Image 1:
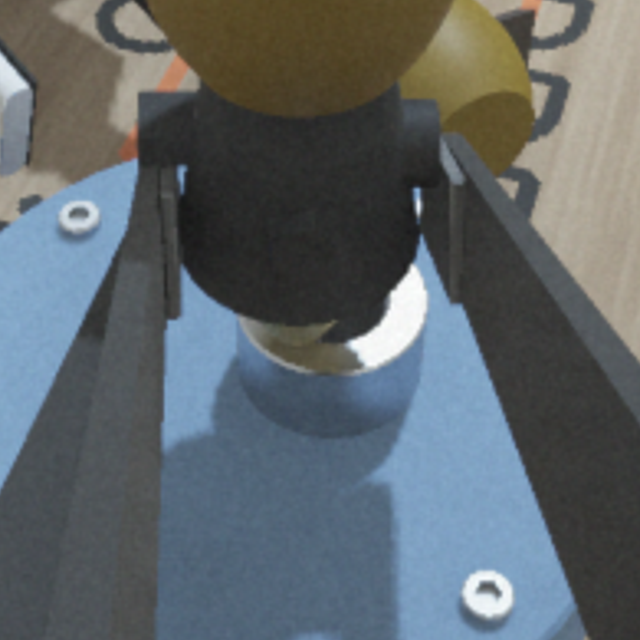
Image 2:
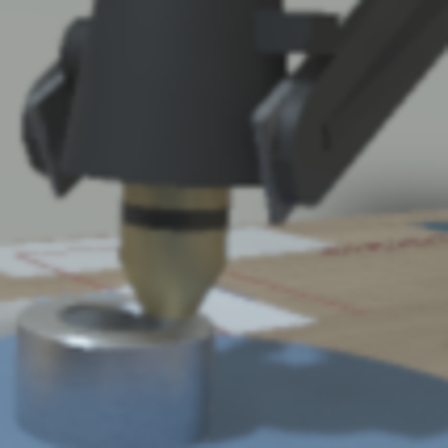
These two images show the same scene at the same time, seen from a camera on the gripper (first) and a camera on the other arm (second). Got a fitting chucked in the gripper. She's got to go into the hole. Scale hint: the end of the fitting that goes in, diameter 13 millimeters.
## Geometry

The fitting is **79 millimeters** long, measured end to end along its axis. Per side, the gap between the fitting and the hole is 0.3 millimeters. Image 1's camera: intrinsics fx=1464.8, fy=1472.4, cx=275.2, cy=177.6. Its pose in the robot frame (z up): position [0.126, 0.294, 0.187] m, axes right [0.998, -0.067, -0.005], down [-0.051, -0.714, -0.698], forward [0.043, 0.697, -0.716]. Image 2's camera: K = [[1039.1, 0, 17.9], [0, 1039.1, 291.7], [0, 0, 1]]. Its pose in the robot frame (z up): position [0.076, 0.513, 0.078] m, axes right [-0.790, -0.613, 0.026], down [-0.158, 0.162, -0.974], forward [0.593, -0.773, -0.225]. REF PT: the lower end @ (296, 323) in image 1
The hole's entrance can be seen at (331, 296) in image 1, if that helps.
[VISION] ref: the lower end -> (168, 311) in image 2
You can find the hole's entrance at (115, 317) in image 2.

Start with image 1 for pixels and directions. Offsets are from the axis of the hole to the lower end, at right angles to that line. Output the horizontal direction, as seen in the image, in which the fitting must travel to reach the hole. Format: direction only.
right

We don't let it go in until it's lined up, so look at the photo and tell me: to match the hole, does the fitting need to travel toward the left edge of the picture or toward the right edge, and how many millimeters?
Toward the right edge, 4 mm

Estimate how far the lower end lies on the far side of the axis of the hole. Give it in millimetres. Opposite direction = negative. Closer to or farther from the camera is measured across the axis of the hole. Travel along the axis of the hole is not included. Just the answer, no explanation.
-5

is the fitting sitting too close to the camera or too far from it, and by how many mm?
too close to the camera, 5 mm
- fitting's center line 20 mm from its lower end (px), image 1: (297, 209)
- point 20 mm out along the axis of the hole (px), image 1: (335, 182)
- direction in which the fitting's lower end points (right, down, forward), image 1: [0.01, 0.70, 0.72]
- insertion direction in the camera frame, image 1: [0.01, 0.70, 0.72]
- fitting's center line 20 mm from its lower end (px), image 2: (179, 144)
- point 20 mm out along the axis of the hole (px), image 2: (124, 149)
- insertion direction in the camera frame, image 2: [-0.03, 0.97, 0.22]
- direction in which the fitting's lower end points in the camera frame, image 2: [-0.03, 0.97, 0.22]
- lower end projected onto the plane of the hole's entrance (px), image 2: (168, 316)
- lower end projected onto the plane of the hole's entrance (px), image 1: (296, 327)

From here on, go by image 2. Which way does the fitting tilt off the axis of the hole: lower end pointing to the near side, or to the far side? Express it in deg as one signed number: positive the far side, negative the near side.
0
